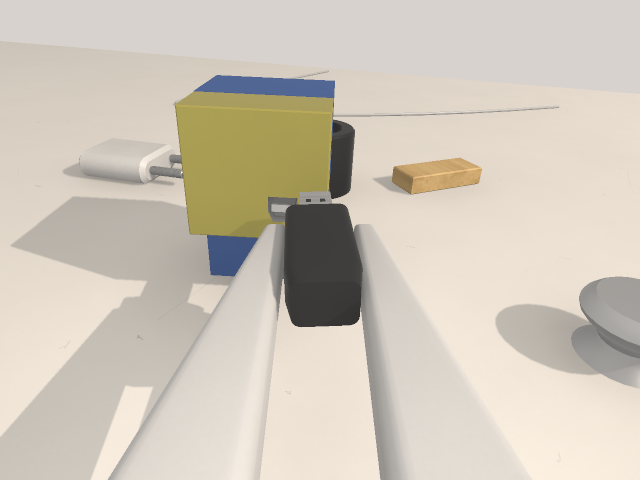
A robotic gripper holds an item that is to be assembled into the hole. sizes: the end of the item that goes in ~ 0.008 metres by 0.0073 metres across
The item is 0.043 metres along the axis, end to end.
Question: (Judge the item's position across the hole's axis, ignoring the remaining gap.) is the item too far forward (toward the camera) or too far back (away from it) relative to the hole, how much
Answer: too far forward, 6 mm
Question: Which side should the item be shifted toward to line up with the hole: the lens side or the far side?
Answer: the far side
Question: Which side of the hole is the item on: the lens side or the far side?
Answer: the lens side
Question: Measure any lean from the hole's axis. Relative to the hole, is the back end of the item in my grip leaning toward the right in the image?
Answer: Yes
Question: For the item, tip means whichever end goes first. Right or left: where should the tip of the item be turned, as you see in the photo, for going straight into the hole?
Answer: right
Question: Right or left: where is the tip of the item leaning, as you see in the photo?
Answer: left
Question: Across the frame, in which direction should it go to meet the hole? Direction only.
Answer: left
